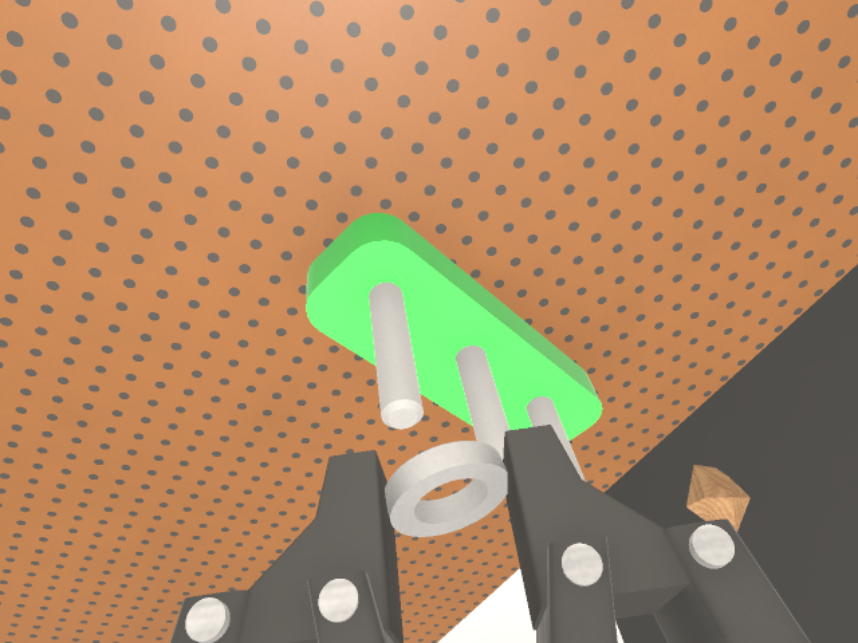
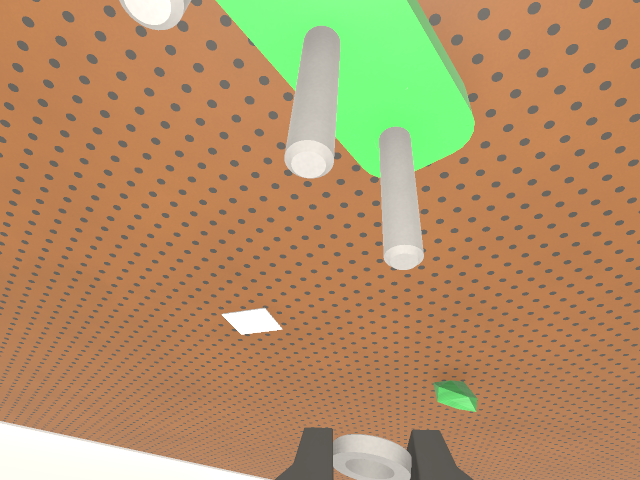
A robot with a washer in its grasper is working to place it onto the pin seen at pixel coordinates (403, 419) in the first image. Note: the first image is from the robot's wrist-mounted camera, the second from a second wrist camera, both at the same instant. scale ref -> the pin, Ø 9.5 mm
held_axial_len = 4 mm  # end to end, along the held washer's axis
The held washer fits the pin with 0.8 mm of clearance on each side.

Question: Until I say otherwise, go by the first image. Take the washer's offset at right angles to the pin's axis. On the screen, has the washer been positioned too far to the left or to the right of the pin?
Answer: It has been positioned too far to the right.
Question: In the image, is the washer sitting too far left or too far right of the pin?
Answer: Right
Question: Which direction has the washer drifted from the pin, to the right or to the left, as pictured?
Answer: It has drifted to the right.
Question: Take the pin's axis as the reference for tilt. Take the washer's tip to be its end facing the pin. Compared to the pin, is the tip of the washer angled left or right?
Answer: Left.
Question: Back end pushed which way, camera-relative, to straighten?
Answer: Toward the camera.
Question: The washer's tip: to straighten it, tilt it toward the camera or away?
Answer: Away, by 5°.
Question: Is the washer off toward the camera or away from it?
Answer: toward
